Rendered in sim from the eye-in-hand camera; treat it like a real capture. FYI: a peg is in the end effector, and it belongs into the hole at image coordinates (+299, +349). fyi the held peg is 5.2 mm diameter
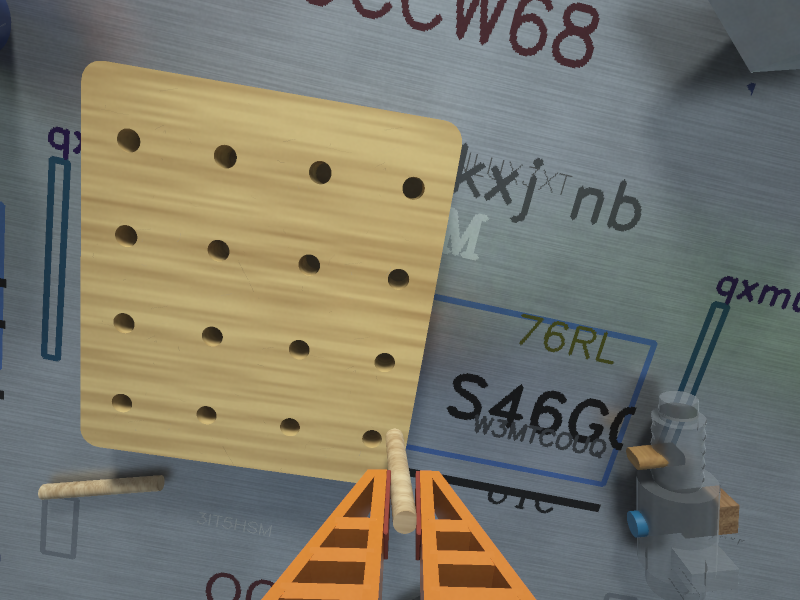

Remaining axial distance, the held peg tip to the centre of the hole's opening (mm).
6.2 mm
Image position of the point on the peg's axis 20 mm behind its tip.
(398, 471)
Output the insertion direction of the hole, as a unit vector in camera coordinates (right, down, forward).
[-0.01, -0.24, 0.97]
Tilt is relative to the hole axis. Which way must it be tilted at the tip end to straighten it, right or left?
right
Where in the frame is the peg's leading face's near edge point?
(396, 428)
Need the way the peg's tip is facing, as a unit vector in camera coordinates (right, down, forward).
[-0.06, -0.16, 0.99]
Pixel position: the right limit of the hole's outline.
(309, 351)
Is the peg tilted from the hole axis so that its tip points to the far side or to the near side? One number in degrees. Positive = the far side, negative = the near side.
5.7
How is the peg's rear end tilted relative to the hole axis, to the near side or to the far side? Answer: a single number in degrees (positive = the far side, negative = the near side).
-5.7
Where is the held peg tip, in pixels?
(394, 437)
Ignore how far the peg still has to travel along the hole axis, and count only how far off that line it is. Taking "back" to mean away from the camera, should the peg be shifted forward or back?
forward
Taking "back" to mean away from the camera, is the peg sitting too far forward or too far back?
too far back
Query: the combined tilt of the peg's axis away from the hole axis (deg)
6.1°
